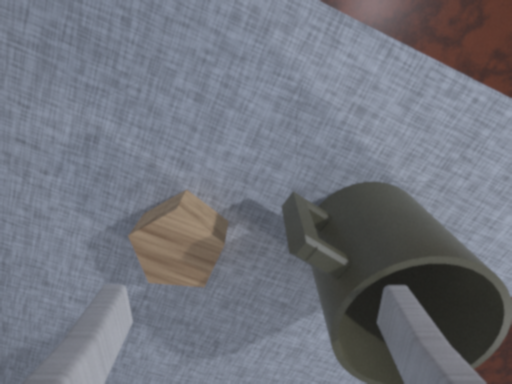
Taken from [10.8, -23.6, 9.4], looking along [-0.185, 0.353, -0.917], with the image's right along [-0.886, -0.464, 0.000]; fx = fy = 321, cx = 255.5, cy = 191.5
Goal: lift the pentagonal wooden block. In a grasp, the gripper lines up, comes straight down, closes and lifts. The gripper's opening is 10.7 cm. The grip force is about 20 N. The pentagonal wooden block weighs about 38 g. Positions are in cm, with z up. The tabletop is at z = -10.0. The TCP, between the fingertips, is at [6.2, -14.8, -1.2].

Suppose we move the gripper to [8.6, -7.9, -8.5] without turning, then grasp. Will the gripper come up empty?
Yes
